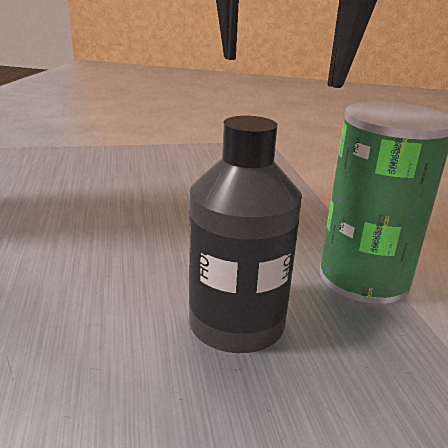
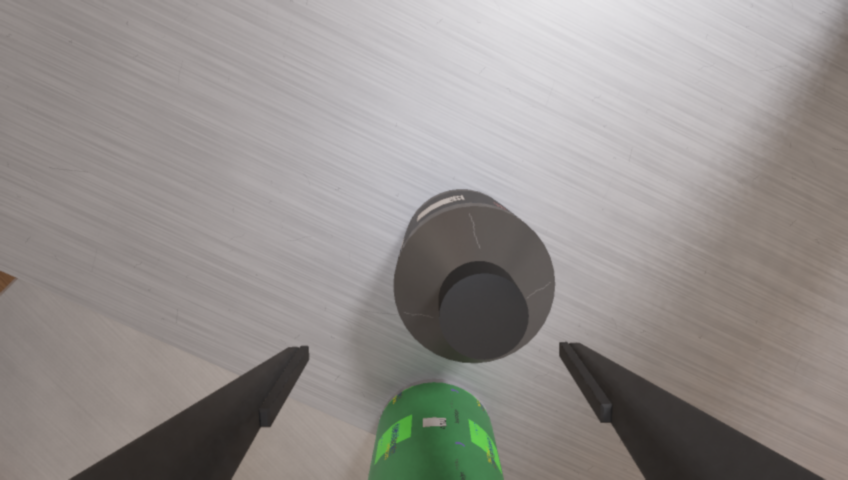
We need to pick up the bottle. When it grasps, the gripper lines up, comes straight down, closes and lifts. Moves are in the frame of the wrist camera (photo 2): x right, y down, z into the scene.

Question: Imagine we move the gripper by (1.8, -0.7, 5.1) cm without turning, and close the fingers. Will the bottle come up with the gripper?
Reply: Yes

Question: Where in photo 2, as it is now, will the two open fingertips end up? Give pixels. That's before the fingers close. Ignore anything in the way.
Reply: (390, 304) and (574, 301)
